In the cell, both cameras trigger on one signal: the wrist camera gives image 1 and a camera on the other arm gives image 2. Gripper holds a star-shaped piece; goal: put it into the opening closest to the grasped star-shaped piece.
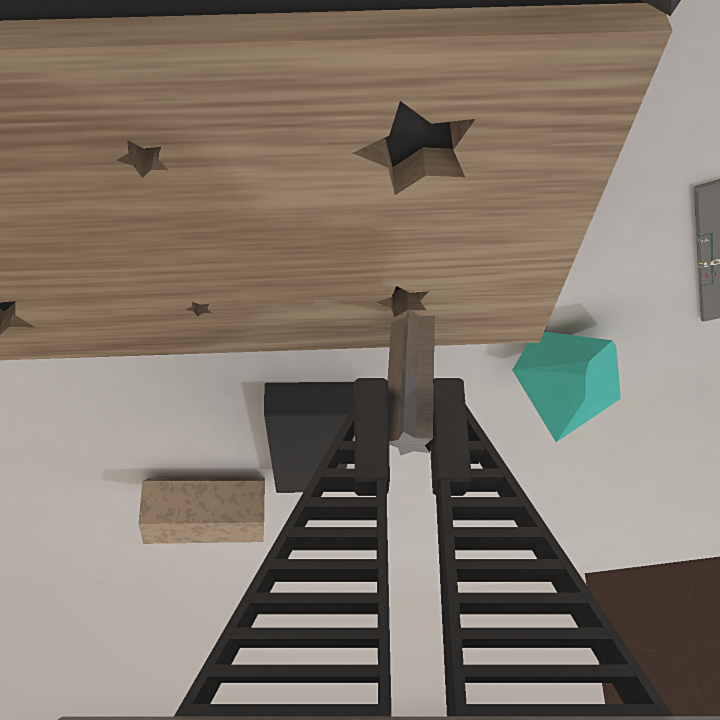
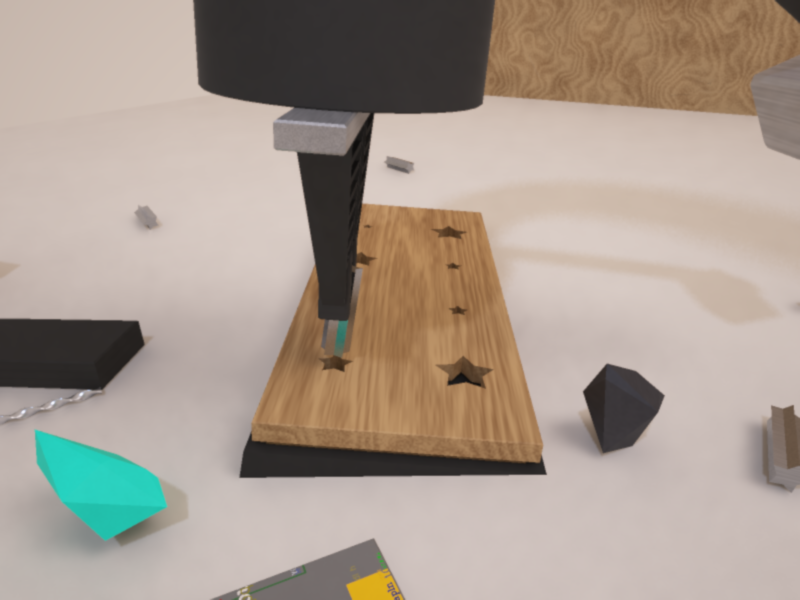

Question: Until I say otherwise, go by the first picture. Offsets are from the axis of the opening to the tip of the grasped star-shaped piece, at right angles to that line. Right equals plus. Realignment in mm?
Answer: -1.8 mm
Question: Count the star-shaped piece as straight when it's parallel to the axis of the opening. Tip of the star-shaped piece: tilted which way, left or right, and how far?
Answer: 6° to the right
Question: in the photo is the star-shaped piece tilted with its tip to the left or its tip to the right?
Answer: right
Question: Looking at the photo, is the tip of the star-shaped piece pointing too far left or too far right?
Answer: It's pointing too far right.
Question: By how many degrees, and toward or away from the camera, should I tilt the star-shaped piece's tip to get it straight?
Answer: 6 degrees, toward the camera.
